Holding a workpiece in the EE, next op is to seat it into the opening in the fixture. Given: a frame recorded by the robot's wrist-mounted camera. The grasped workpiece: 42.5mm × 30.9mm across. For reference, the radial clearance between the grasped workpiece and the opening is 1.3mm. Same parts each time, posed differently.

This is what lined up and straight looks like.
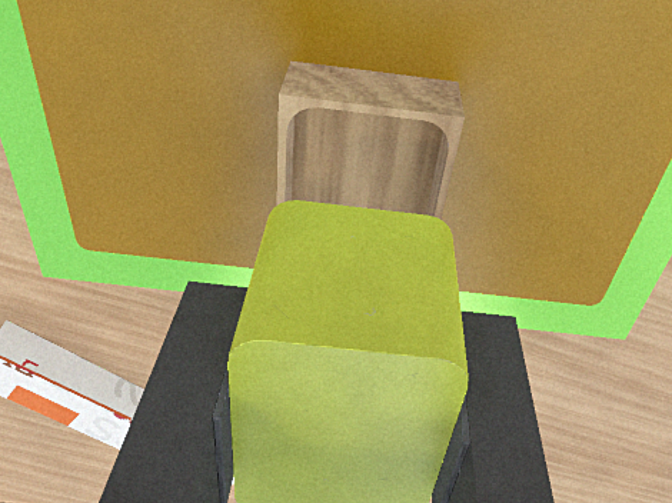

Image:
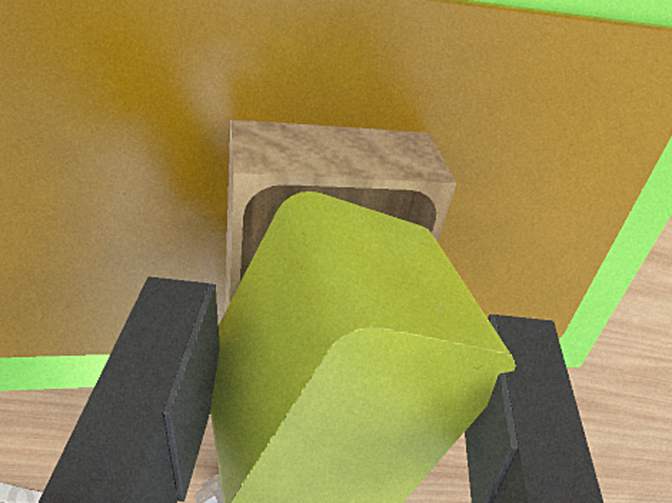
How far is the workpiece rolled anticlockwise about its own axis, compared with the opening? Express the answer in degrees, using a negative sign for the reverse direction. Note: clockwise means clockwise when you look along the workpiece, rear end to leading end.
-20
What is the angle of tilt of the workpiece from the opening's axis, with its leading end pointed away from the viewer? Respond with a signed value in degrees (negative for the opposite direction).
1
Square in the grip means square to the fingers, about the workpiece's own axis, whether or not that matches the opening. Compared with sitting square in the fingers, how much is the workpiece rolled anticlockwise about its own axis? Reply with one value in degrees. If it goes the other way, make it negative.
-23
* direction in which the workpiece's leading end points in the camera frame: [-0.30, -0.63, 0.72]

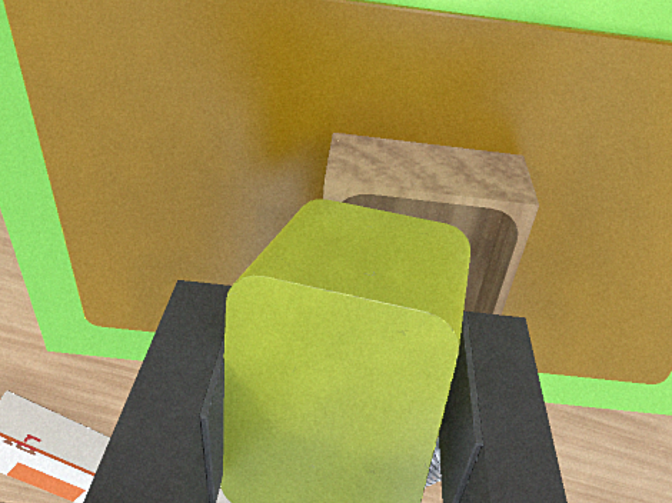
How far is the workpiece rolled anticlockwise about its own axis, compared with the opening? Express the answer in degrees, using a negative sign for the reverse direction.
0
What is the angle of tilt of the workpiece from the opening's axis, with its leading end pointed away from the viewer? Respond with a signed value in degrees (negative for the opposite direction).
14
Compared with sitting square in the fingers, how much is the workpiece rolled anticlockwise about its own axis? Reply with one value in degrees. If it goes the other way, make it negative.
-1
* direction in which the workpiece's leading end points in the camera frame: [0.19, -0.43, 0.88]

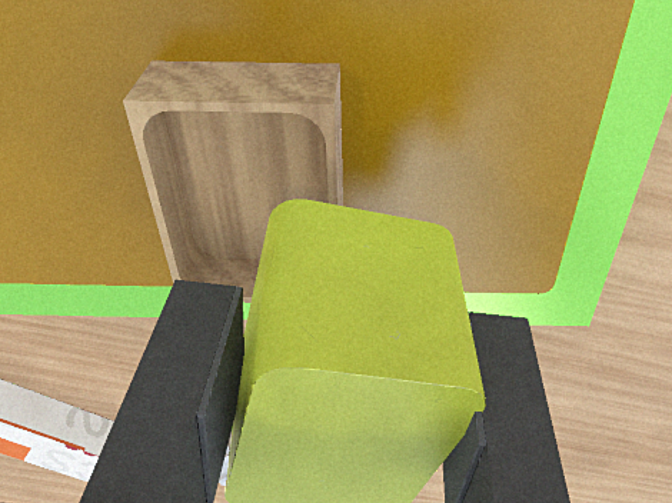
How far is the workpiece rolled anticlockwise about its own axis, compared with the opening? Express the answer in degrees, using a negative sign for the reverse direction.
-15
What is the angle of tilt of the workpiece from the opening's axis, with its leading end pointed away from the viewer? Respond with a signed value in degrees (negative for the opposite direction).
-5
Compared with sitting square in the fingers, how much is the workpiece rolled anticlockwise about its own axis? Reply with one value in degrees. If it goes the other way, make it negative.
-10
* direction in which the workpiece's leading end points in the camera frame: [-0.04, -0.74, 0.68]

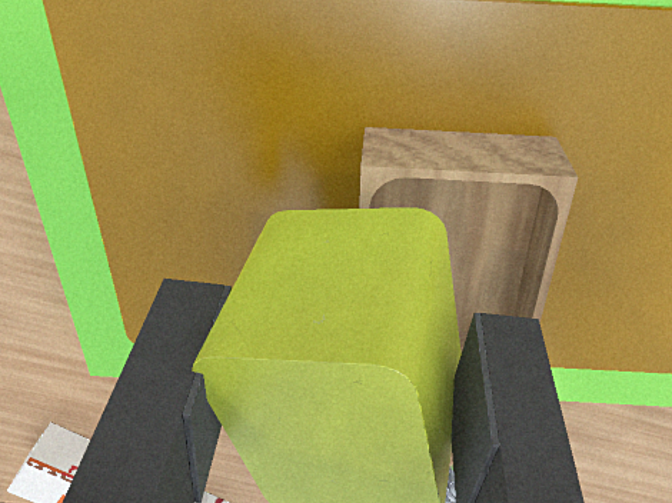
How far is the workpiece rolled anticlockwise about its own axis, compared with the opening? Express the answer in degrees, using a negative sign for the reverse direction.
12
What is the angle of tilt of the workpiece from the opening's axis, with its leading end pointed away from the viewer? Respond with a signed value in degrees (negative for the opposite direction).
-8
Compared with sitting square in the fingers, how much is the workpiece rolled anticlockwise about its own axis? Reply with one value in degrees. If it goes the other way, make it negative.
17
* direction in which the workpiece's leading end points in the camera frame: [0.20, -0.69, 0.70]

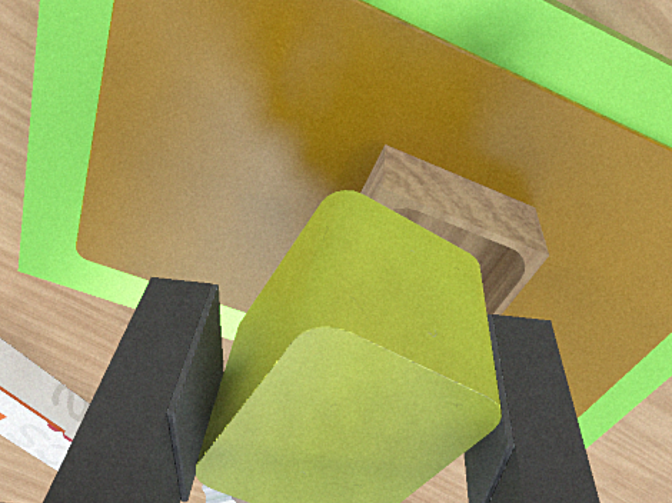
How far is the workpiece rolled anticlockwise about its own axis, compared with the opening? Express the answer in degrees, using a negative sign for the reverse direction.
-8
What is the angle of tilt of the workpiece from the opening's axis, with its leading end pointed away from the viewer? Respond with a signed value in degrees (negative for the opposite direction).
0
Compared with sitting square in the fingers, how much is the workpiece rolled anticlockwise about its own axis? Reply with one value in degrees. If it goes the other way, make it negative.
-25
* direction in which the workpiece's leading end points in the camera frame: [0.05, -0.64, 0.77]

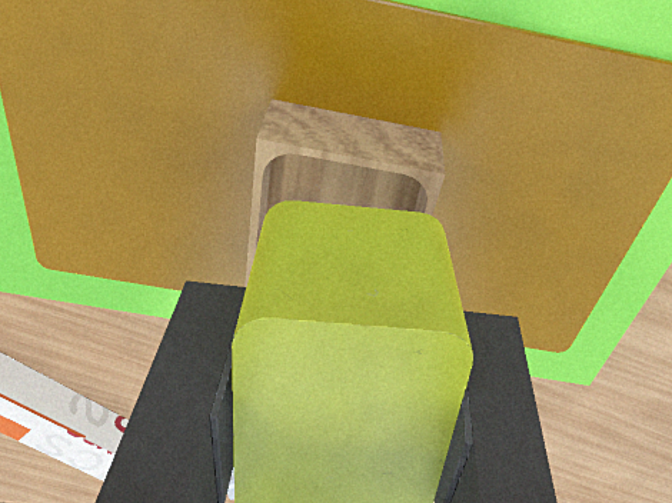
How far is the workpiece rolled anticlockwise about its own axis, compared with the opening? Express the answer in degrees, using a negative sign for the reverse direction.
4
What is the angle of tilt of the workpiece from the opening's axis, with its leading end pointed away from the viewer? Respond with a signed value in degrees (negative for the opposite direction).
6
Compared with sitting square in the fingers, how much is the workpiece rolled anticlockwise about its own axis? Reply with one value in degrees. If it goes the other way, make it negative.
0
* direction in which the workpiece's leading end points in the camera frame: [-0.02, -0.57, 0.82]
